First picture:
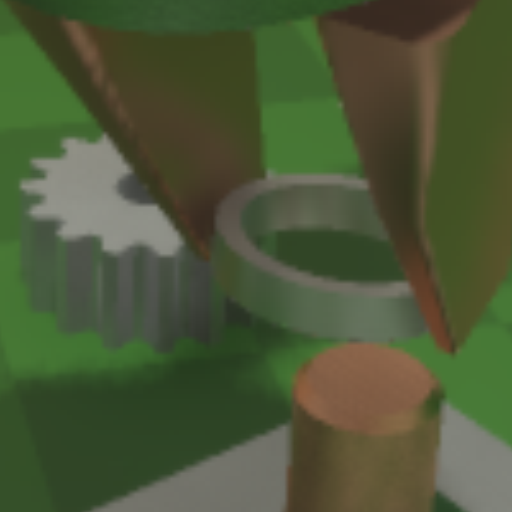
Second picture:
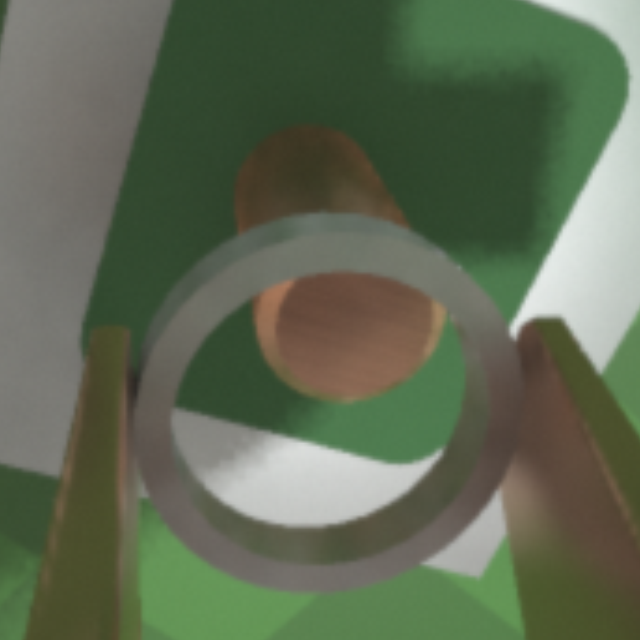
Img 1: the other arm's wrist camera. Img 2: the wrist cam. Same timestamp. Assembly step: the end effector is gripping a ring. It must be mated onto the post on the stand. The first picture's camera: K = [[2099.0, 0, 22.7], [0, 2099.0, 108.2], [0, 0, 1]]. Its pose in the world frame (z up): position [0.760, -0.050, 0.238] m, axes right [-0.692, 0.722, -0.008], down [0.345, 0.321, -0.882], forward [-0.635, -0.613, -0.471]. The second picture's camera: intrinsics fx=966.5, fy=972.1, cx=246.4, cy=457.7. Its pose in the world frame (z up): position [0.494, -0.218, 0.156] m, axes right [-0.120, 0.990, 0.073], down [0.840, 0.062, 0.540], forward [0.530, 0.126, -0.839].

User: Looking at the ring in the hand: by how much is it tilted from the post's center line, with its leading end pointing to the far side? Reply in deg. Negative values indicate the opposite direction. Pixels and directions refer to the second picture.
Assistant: 4.7

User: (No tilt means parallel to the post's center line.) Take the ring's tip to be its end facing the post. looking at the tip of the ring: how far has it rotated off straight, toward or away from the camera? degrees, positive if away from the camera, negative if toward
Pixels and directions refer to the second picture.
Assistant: +4.7°

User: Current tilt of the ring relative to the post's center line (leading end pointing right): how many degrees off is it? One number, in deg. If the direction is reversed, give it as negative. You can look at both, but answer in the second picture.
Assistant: -3.6

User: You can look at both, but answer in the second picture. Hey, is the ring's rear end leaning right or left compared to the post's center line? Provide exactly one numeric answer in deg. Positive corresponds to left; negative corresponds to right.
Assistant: -3.6
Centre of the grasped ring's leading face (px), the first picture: (337, 277)
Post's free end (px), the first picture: (369, 378)
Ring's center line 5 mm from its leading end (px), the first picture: (342, 247)
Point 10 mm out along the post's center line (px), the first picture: (374, 322)
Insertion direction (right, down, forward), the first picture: [0.01, 0.88, 0.47]
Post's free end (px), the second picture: (354, 326)
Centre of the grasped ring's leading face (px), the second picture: (318, 397)
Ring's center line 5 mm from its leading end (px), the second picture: (327, 417)
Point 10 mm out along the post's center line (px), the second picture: (370, 365)
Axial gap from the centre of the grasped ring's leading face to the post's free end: 15.7 mm
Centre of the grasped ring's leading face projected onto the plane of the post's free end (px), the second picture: (300, 330)
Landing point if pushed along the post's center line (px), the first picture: (330, 365)

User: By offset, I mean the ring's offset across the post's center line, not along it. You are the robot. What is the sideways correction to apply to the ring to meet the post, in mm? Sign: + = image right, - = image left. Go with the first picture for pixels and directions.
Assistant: +5.8 mm

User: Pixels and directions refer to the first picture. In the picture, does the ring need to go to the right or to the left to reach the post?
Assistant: It needs to go to the right.
